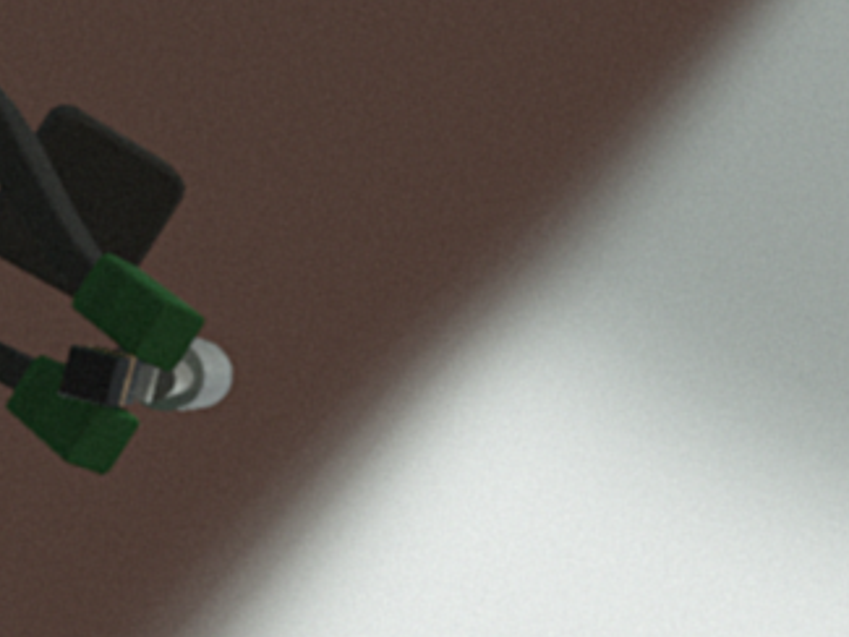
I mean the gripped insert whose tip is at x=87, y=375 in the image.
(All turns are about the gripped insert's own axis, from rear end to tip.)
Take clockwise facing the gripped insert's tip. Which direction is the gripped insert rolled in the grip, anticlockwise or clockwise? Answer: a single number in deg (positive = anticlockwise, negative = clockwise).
18
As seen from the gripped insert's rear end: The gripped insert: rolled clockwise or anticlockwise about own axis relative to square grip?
Clockwise
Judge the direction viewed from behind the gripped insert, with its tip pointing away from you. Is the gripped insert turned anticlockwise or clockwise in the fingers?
Clockwise
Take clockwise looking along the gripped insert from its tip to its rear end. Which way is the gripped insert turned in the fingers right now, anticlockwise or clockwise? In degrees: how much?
Anticlockwise, 18°
